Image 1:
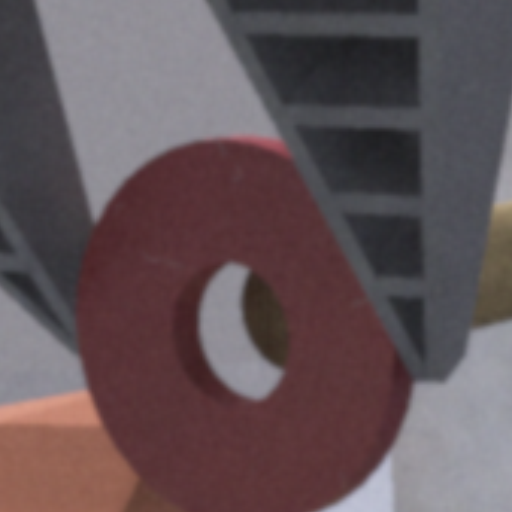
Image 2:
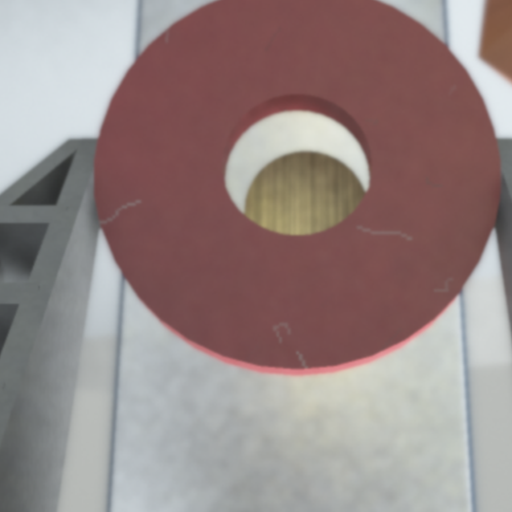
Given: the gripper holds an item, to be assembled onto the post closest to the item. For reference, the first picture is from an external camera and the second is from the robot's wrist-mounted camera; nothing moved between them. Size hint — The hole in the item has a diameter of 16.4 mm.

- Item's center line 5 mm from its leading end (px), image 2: [297, 162]
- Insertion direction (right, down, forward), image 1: [0.47, -0.11, 0.87]
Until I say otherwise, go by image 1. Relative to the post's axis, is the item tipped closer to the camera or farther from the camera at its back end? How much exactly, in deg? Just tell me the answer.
0°
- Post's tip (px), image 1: [293, 309]
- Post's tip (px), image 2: [306, 209]
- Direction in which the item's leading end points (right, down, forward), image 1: [0.47, -0.11, 0.87]
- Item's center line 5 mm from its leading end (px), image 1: [230, 334]
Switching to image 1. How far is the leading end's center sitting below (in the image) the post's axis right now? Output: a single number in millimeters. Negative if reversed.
+1
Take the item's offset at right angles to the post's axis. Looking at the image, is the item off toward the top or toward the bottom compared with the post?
It's off toward the bottom of the image.
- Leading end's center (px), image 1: [256, 328]
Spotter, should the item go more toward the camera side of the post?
No
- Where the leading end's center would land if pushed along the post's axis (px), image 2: [297, 201]
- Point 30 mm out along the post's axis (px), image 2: [309, 115]
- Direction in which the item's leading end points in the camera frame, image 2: [0.00, 0.35, 0.94]
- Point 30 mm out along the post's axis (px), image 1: [133, 345]
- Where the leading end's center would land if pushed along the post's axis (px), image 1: [301, 318]
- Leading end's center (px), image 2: [297, 177]
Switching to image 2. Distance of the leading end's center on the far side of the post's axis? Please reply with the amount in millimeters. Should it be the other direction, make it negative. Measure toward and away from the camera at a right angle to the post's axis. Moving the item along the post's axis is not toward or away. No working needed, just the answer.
+1
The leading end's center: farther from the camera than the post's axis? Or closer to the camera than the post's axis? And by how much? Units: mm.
1 mm farther
